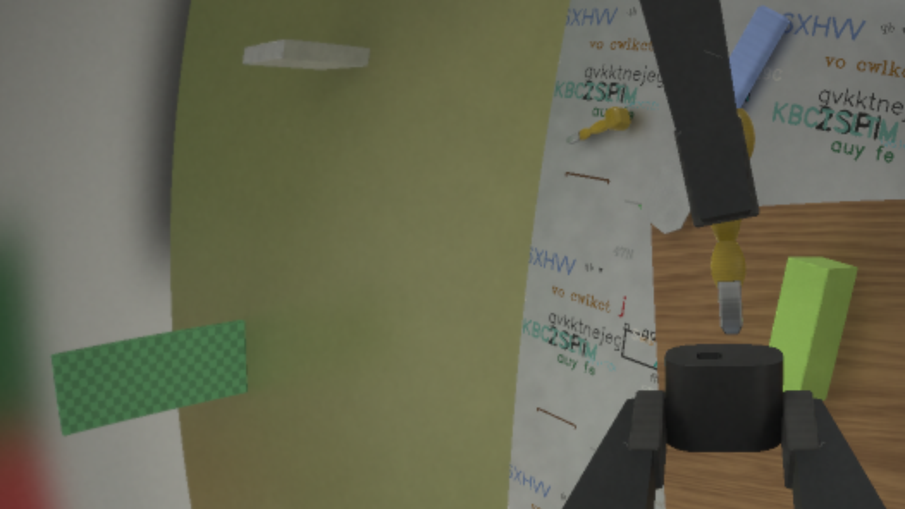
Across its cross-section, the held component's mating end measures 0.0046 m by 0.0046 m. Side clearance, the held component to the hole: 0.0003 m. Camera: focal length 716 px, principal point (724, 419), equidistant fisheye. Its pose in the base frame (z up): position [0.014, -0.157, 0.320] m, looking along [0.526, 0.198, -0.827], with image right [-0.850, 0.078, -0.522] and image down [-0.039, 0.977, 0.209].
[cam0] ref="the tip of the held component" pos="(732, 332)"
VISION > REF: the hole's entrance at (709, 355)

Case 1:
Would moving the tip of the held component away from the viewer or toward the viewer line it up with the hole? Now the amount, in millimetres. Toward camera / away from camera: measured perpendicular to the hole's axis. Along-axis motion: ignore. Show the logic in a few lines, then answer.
Tip at (732, 332), hole at (709, 355)
Gap along the axis ≈ 5.8 mm
Pushed straight in, it lands at (731, 359)
Its miss has a component of 4.0 px toward the viewer
Scale that way ≈ 1.22 px/mm
Offset = 4.0 / 1.22 = 3.3 mm
So: Away, 3.3 mm
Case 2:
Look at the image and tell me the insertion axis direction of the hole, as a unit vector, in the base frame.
[0.14, 0.99, -0.08]
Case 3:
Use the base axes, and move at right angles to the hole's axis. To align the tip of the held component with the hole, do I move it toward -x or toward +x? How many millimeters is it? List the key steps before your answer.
Move to the right ≈ -4.8 mm, along [-0.85, 0.08, -0.53]
Move away from the viewer ≈ 3.2 mm, along [0.51, -0.14, -0.85]
x: -4.8 × -0.85 + 3.2 × 0.51 = 5.7 mm
So: +x, 5.7 mm
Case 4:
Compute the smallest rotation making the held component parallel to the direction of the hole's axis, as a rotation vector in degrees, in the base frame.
[3, -1, -2]
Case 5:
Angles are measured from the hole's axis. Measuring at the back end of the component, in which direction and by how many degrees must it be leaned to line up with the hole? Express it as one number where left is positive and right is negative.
-3°
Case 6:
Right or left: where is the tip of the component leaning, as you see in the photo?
right
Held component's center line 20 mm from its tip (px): (726, 235)
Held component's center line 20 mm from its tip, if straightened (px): (732, 235)
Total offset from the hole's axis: 5.8 mm
